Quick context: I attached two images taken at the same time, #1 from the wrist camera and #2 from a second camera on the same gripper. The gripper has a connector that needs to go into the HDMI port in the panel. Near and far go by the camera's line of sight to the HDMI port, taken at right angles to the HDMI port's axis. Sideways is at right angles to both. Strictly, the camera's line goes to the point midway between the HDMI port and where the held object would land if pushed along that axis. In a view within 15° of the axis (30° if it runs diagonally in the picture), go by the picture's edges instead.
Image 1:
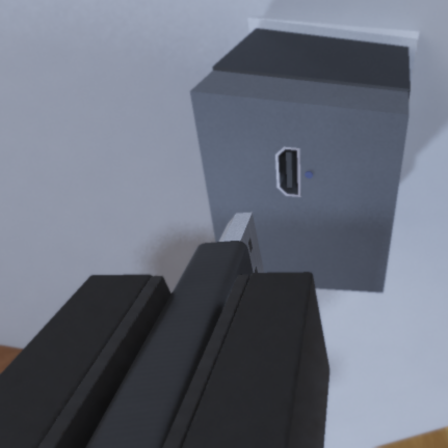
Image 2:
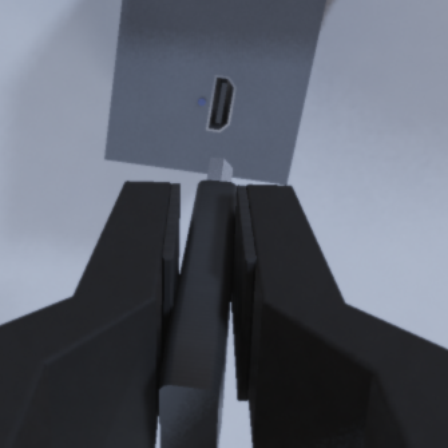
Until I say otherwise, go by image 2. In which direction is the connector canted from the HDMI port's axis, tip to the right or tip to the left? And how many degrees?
Right, 6°

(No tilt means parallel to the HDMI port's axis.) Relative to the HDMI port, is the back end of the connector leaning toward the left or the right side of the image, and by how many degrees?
Toward the left side, 6 degrees

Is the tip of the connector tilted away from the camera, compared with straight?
No

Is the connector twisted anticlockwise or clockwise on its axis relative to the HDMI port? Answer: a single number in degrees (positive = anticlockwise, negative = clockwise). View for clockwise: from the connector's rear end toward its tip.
7

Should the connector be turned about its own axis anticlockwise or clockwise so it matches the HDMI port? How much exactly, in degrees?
Clockwise, 7°

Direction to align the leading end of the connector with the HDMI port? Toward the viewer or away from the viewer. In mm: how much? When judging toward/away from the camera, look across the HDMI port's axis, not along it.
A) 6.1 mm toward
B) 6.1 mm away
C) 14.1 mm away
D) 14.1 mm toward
A

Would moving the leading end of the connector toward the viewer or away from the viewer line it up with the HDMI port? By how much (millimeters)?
Toward, 6.1 mm

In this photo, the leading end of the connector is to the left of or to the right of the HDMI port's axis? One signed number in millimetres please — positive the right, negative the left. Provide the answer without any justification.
-1.4

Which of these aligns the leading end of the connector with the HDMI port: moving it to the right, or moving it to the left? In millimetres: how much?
Right, 1.4 mm

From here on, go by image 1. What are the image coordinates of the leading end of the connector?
x=246, y=244

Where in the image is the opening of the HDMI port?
x=288, y=172

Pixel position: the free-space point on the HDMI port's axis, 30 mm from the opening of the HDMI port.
x=249, y=265

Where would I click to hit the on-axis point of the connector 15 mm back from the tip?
x=220, y=311

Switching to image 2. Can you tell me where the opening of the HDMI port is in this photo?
x=221, y=104

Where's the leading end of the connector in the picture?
x=220, y=186

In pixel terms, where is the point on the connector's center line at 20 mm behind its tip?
x=211, y=259

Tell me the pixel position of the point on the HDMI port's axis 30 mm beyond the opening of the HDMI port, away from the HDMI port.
x=225, y=158

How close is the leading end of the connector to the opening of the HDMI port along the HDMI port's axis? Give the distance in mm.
30.5 mm

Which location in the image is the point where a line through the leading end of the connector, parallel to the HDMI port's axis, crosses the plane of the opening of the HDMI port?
x=217, y=126

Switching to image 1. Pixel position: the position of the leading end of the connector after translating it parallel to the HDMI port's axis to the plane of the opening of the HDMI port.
x=287, y=152

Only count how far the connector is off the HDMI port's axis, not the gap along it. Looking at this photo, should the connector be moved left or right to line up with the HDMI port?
It should be moved right.

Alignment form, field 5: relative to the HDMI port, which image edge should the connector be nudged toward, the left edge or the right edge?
Right edge
